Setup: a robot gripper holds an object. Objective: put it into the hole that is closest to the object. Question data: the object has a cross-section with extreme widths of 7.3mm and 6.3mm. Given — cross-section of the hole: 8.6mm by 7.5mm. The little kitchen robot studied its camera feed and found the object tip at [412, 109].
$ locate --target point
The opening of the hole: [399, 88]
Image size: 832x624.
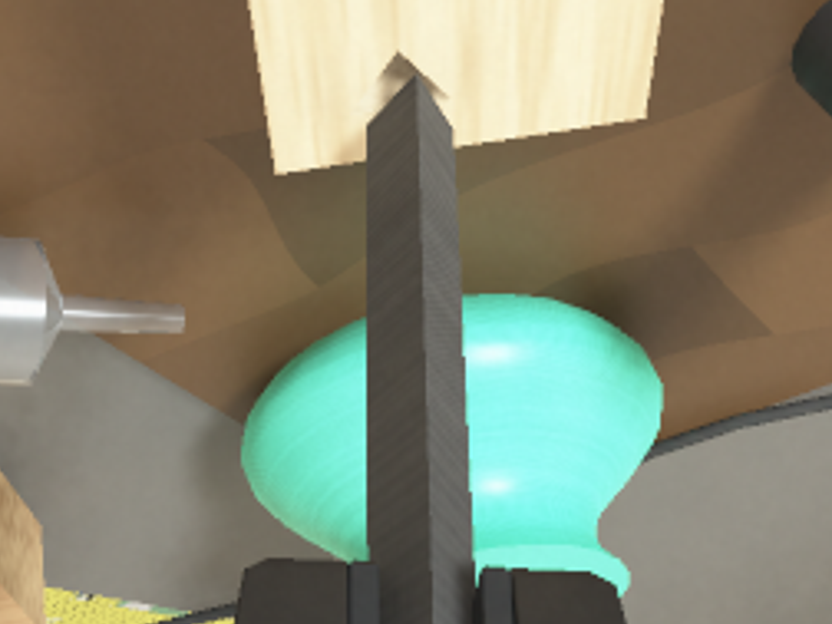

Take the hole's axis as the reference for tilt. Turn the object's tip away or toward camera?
toward

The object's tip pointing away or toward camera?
away

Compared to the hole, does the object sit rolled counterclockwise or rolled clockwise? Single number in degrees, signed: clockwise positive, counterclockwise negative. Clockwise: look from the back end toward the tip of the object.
7

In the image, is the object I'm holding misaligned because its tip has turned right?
Yes

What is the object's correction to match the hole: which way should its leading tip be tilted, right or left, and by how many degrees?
Left, 7 degrees

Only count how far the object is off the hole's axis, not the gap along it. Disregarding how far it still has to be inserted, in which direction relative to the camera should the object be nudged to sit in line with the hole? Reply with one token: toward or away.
toward

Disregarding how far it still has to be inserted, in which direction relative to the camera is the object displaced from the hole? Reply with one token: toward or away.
away

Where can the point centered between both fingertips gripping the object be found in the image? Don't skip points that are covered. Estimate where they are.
[425, 580]

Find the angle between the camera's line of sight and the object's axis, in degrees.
46°

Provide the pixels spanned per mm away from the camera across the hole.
7.4

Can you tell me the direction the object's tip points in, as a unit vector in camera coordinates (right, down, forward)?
[0.03, -0.76, 0.65]

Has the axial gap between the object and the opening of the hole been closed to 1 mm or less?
yes

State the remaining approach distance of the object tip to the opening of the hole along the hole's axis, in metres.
0.0007 m

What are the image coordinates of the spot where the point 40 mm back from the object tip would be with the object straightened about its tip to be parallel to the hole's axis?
[508, 562]

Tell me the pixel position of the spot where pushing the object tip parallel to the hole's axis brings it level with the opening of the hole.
[410, 102]
